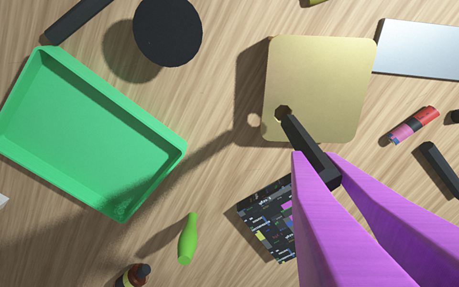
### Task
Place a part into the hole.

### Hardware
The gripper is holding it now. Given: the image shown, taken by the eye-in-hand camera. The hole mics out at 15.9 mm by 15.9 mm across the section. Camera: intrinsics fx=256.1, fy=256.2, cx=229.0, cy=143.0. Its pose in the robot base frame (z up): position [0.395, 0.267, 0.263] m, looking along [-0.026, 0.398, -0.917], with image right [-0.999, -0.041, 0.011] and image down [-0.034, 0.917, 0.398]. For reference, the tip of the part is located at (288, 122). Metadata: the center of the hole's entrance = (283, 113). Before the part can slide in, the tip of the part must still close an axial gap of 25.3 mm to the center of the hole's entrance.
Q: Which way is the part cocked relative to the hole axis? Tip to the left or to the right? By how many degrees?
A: 0°
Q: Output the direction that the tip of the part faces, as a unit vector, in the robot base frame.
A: [0.00, 0.00, -1.00]
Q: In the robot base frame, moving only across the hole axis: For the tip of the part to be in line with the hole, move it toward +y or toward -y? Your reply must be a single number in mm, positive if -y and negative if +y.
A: 0
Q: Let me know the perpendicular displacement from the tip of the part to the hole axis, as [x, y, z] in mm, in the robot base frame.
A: [-0.1, 0.0, 0.0]
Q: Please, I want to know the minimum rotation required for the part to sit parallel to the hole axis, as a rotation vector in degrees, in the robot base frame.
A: [0, 0, 0]
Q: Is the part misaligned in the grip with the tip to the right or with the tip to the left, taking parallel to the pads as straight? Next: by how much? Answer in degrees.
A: 0°
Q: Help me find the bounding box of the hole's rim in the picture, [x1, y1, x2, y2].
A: [274, 105, 291, 121]
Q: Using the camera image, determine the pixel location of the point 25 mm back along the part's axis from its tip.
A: (296, 132)
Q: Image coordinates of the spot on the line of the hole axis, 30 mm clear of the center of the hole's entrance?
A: (290, 124)
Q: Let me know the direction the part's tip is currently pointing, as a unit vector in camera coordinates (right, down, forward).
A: [-0.01, -0.40, 0.92]
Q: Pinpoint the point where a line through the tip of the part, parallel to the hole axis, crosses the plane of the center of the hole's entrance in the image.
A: (282, 113)
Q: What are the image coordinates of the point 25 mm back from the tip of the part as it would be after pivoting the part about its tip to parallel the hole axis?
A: (296, 132)
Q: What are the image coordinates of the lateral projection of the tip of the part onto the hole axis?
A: (289, 122)
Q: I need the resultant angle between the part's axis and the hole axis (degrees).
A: 0
